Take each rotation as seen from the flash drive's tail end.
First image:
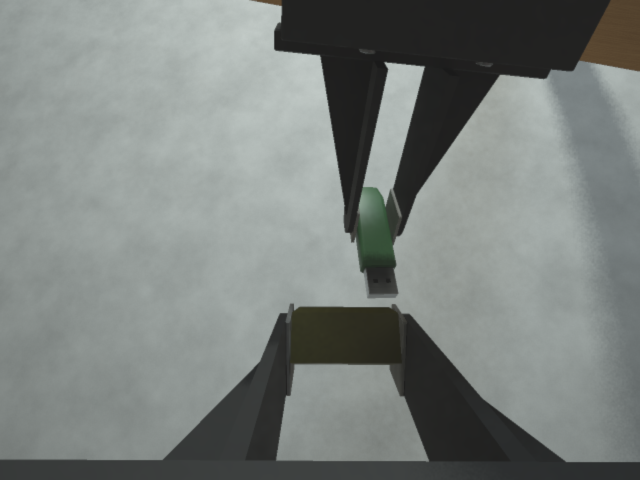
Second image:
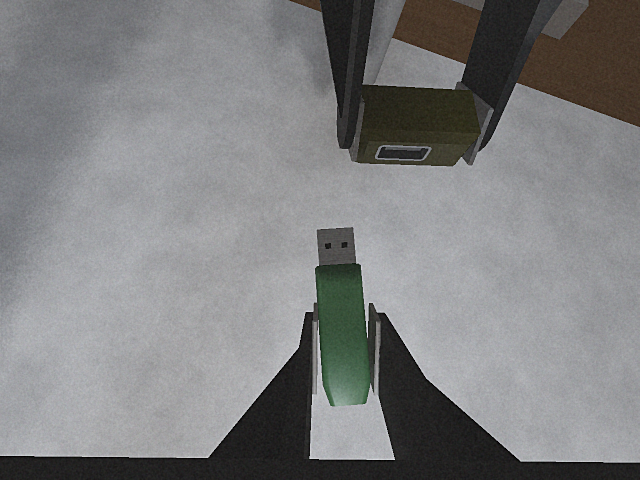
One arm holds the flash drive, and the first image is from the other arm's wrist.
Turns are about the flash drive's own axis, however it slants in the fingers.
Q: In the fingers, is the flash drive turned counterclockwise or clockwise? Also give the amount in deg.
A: 1 degree clockwise
